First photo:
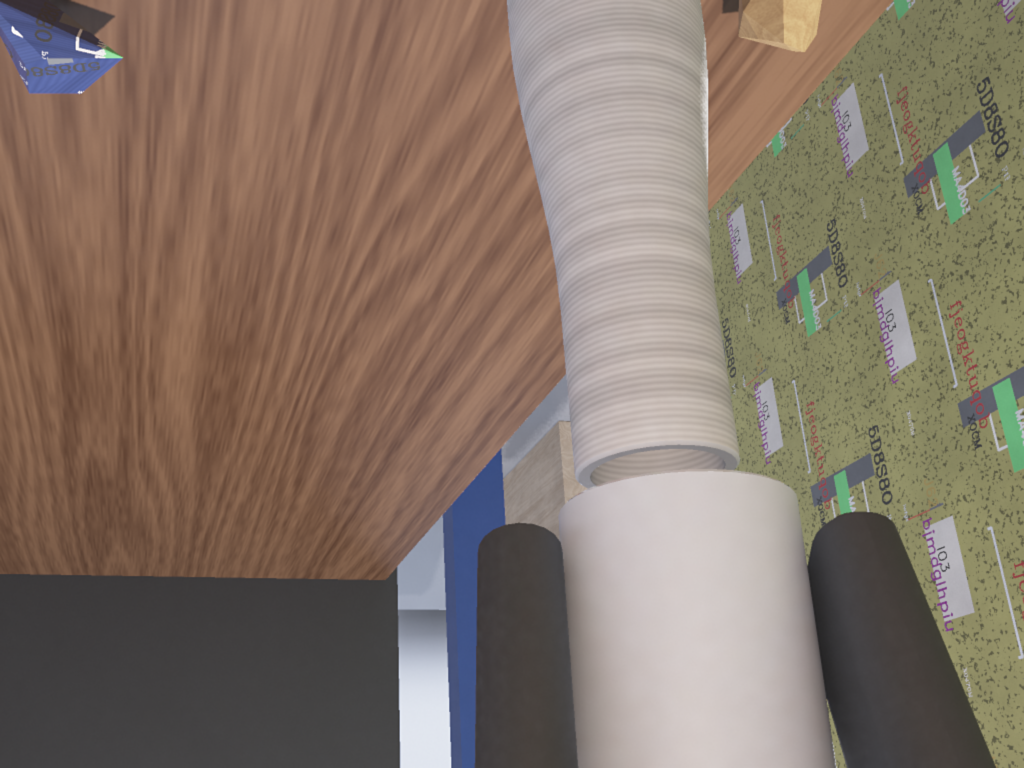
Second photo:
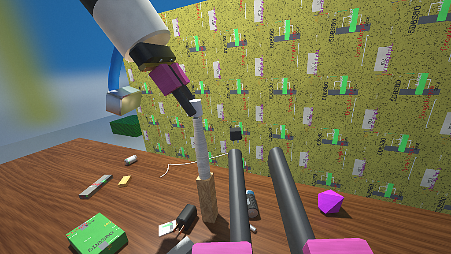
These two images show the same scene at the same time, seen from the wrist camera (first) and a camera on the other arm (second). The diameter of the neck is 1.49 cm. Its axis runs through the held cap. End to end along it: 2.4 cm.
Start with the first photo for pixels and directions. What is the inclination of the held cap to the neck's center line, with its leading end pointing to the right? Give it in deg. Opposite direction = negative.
1

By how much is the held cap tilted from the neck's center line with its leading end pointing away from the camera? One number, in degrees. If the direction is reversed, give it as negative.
1

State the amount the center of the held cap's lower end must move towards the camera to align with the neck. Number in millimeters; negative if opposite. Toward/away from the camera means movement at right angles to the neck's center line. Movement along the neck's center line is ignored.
-0.5
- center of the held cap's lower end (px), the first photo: (676, 508)
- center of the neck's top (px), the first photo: (657, 472)
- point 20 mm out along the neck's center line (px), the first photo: (684, 701)
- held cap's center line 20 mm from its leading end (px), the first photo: (699, 745)
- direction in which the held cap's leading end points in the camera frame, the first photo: [-0.03, -0.91, 0.41]
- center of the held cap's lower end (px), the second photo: (196, 115)
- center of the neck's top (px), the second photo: (197, 117)
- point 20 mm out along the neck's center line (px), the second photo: (195, 105)
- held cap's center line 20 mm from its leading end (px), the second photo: (194, 103)
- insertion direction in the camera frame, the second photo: [0.07, 0.94, 0.34]
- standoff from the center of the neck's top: 3.6 mm
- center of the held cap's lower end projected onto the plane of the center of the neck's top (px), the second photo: (196, 117)
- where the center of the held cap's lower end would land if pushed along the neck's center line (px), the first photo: (671, 469)
